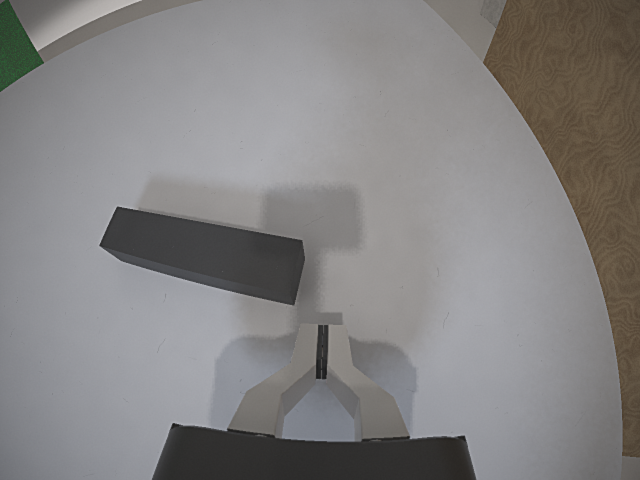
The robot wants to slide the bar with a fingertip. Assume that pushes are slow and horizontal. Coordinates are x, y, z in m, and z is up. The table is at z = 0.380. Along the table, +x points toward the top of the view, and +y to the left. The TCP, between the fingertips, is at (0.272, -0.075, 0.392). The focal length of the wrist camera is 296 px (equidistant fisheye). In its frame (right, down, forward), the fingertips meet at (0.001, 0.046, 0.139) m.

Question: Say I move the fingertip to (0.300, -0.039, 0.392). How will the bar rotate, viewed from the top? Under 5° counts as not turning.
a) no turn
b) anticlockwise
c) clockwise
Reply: b

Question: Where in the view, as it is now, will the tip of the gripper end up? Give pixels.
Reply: (253, 281)

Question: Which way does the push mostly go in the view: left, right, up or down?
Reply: left
